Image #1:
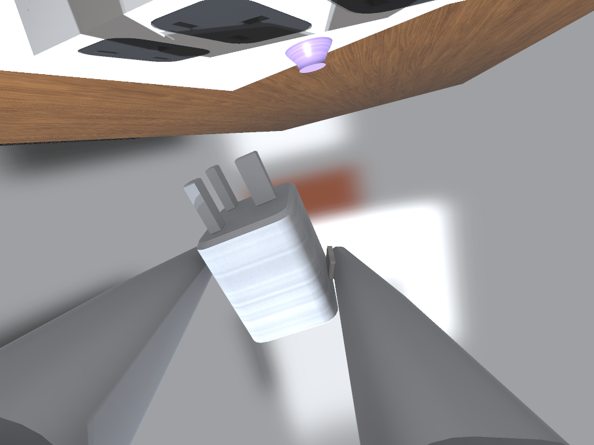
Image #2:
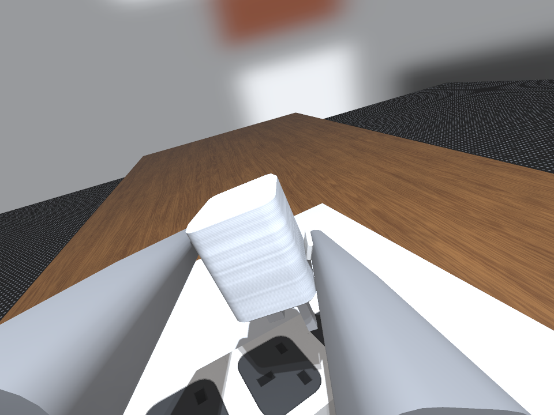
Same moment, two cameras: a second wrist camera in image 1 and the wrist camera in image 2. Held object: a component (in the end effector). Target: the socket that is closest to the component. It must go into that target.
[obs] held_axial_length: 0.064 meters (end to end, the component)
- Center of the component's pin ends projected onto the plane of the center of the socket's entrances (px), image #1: (205, 27)
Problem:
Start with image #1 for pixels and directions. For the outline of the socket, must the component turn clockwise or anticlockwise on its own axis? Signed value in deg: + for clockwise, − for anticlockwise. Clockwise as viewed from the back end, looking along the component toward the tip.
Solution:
-33
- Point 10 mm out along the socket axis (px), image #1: (241, 64)
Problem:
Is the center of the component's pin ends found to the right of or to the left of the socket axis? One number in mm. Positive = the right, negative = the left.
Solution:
-9
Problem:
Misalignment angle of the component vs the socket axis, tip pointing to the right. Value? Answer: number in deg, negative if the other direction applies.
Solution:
-19
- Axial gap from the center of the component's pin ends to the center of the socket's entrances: 40 mm
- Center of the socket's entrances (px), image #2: (278, 370)
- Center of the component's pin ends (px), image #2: (292, 313)
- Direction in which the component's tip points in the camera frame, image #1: [-0.38, -0.85, -0.36]
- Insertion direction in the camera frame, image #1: [-0.05, -0.93, -0.37]
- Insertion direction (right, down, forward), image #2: [0.05, 0.93, 0.36]
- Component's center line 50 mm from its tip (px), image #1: (283, 275)
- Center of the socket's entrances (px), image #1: (236, 26)
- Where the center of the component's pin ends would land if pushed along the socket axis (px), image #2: (294, 372)
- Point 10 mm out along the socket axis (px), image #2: (277, 357)
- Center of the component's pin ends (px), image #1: (226, 163)
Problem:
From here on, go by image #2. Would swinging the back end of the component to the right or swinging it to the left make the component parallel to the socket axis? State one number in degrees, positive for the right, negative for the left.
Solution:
19
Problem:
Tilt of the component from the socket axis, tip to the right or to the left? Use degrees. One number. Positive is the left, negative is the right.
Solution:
-19
